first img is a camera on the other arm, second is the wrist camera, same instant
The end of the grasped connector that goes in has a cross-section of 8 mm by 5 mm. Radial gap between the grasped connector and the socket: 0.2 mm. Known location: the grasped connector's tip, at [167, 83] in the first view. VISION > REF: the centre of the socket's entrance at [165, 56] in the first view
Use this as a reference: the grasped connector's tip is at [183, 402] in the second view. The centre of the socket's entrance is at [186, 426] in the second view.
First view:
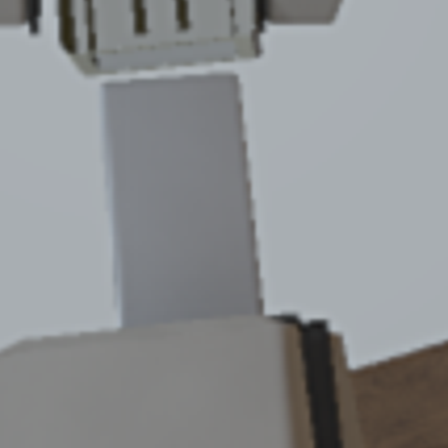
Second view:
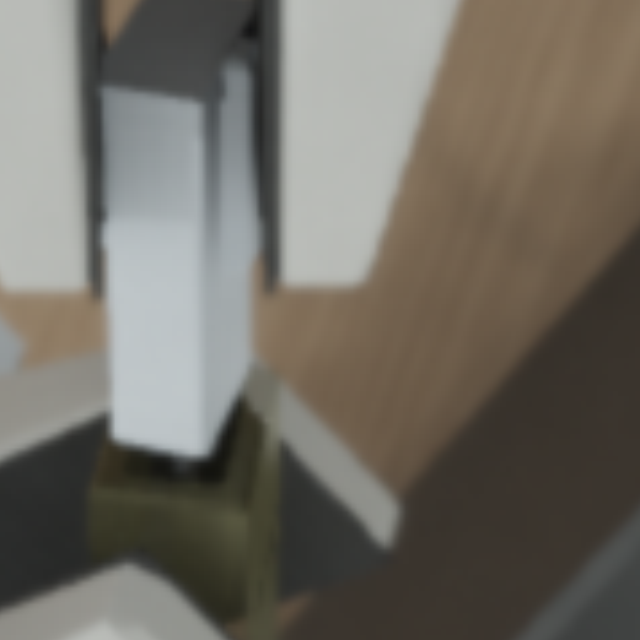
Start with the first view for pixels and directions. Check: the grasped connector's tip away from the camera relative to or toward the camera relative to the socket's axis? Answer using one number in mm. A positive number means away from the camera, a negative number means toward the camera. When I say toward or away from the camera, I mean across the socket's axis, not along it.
-0.1
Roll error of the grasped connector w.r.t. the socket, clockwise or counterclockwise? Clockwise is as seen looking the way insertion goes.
clockwise
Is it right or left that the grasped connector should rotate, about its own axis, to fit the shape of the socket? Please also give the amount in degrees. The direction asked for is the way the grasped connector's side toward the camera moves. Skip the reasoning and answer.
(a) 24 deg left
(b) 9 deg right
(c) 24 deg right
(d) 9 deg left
d
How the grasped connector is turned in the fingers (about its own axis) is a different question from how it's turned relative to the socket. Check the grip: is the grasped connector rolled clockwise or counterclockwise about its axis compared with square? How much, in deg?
clockwise, 19 deg
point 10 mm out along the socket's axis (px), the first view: [181, 226]
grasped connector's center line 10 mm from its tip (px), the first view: [183, 255]
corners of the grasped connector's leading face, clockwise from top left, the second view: [162, 345], [252, 363], [205, 462], [111, 442]
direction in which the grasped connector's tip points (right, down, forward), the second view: [0.00, 0.81, 0.58]
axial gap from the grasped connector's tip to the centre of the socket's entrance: 1.7 mm
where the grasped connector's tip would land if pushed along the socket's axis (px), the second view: [183, 426]
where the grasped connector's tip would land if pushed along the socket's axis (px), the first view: [164, 56]
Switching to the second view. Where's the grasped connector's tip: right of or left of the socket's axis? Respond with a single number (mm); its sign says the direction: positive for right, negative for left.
-0.1
